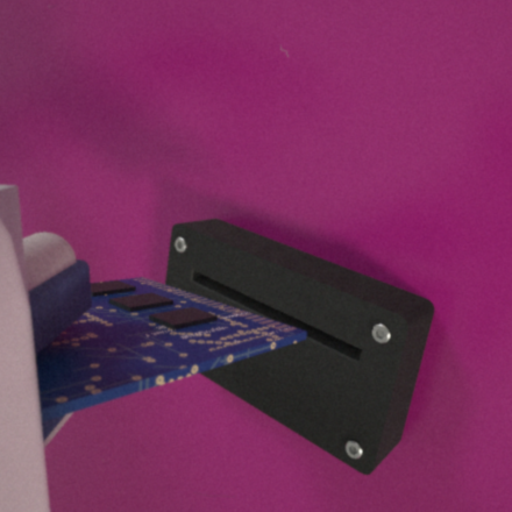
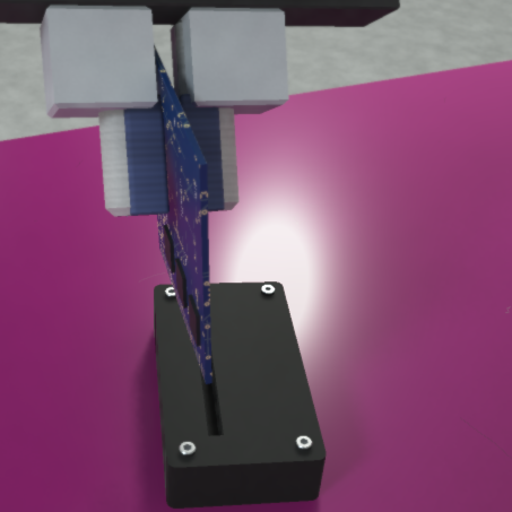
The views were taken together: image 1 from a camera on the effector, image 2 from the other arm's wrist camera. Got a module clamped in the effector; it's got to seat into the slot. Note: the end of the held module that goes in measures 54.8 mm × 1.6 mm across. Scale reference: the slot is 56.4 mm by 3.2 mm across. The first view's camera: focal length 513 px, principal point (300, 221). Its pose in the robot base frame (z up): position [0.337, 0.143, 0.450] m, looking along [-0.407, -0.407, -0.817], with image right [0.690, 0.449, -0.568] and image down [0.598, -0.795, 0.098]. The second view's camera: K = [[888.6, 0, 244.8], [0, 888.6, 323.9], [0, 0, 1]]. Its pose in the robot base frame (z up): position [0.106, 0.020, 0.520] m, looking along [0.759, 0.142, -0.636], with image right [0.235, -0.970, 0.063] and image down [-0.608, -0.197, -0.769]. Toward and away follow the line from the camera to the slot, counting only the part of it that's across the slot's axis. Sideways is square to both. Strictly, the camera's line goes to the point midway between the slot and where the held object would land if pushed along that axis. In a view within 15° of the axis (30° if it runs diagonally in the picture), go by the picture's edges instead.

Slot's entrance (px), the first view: (266, 311)
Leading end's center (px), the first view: (213, 303)
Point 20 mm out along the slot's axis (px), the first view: (212, 332)
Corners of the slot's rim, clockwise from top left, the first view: (192, 270), (360, 349), (357, 362), (191, 280)
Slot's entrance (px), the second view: (206, 362)
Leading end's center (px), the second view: (183, 310)
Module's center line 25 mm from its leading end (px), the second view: (180, 239)
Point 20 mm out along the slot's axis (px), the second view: (208, 308)
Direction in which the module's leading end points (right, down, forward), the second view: [-0.01, 0.71, 0.71]
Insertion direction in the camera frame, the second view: [-0.06, 0.77, 0.64]
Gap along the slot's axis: 20 mm
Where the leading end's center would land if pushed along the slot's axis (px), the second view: (182, 365)
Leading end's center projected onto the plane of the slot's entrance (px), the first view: (267, 285)
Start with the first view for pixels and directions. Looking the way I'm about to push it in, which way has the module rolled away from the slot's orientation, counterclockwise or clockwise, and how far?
Counterclockwise, 9°.
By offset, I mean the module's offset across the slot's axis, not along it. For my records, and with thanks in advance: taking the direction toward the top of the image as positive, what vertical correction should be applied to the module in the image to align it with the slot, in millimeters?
-6 mm
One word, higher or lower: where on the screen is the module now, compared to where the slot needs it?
higher
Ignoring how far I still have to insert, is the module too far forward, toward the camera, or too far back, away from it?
It's too far forward.
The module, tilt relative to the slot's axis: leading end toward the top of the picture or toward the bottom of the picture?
Down
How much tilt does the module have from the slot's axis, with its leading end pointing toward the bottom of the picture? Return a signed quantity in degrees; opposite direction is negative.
6
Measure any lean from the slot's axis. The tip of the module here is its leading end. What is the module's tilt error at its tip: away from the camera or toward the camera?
The tip is off by 2° toward the camera.
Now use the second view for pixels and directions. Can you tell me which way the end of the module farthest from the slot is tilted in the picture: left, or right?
Left
